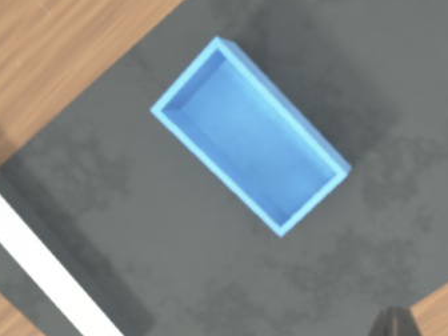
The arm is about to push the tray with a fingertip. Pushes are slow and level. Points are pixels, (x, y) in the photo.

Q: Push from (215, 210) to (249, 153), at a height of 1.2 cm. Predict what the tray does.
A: It slides along with almost no turn.

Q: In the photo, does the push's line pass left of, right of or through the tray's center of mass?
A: Through it

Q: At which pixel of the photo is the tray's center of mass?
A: (259, 140)

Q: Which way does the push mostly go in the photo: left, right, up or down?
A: up
